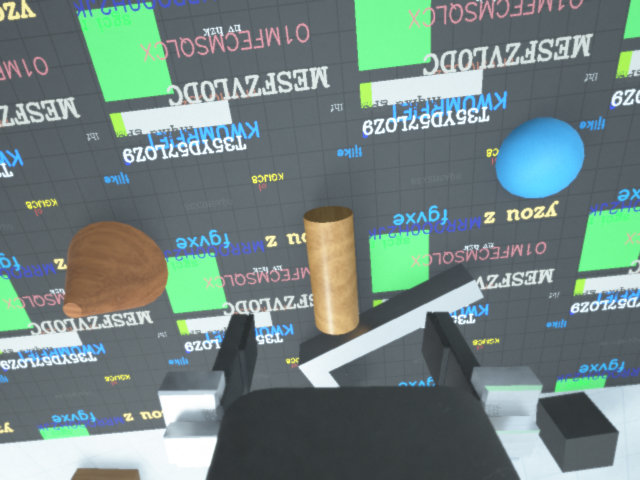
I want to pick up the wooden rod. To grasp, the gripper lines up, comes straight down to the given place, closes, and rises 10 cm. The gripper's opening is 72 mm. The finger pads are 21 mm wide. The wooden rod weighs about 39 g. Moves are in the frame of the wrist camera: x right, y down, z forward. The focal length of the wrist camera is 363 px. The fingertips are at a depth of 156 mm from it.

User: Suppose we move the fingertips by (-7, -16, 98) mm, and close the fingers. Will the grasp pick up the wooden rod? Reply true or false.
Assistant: true

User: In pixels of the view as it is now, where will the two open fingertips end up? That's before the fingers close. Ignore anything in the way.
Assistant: (270, 274) and (373, 273)

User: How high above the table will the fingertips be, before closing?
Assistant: 12 mm

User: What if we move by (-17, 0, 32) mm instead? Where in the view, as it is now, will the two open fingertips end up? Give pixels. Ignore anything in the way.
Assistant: (234, 317) and (374, 316)

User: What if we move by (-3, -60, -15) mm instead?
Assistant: (240, 188) and (425, 186)

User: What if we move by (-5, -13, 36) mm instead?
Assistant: (258, 291) and (394, 290)

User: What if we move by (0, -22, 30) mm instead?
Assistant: (266, 276) and (406, 274)
